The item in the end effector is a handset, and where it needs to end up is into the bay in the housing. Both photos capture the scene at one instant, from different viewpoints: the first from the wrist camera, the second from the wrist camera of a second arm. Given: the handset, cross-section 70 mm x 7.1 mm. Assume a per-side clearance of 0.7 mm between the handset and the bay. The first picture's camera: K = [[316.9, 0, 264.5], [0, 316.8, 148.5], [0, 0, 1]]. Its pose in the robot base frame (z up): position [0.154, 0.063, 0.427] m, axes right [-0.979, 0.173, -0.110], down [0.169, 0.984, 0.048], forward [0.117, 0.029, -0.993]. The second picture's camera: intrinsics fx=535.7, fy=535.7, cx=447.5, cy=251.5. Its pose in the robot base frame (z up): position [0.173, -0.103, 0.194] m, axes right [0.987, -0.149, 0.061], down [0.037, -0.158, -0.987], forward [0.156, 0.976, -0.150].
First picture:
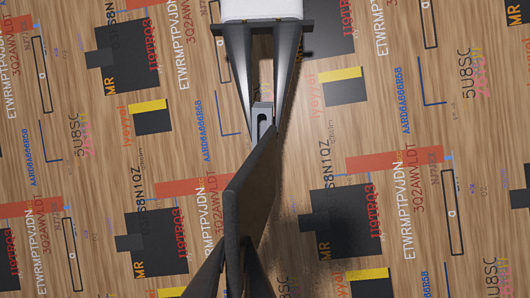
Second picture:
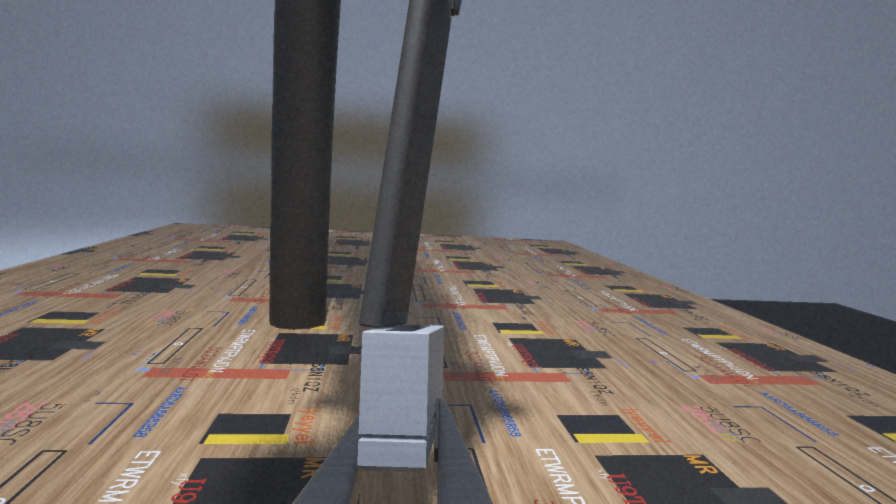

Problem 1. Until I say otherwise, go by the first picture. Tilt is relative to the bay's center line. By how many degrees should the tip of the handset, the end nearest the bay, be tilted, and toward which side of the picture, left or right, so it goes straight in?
7° to the left

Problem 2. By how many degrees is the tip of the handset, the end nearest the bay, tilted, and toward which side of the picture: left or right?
7° to the right

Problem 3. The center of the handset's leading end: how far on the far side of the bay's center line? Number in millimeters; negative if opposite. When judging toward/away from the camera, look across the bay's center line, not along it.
+7

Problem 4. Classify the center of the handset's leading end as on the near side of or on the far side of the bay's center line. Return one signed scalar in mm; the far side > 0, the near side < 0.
+7

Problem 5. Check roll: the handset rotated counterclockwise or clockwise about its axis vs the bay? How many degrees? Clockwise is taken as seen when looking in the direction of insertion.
0°
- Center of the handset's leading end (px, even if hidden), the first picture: (272, 161)
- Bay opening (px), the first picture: (261, 152)
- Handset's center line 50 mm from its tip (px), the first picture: (262, 183)
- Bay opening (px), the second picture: (412, 327)
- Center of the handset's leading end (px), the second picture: (386, 324)
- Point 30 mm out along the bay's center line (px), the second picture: (414, 240)
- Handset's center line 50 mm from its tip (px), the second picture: (407, 189)
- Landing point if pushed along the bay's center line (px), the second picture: (386, 326)
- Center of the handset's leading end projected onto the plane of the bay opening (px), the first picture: (272, 161)
